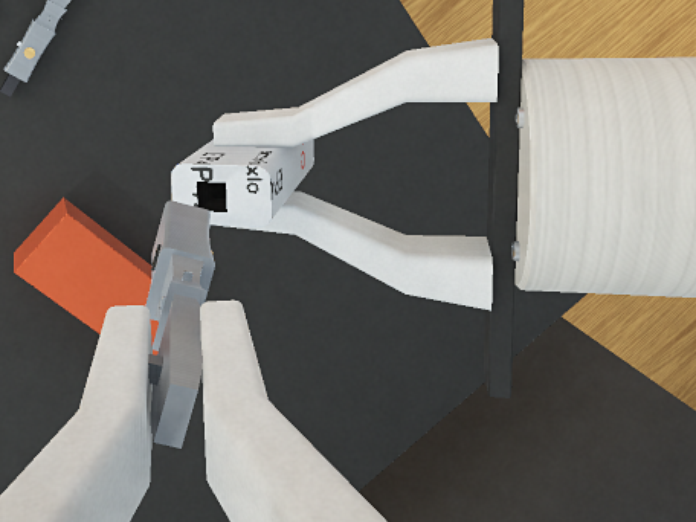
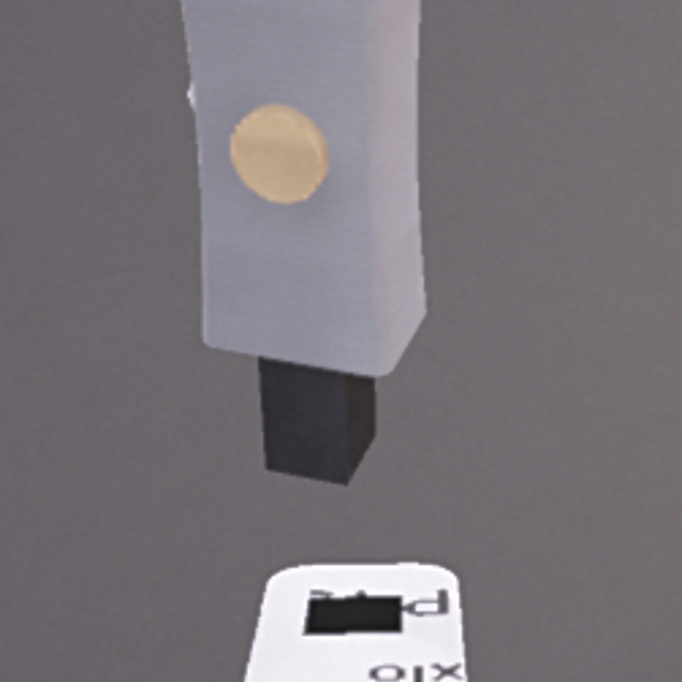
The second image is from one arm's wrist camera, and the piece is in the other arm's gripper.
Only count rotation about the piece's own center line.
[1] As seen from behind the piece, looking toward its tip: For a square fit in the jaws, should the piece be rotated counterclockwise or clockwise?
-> counterclockwise
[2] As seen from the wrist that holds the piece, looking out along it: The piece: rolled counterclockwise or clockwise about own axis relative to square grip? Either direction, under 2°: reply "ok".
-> clockwise
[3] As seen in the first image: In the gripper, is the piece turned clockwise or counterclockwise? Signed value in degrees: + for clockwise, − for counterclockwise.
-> 17
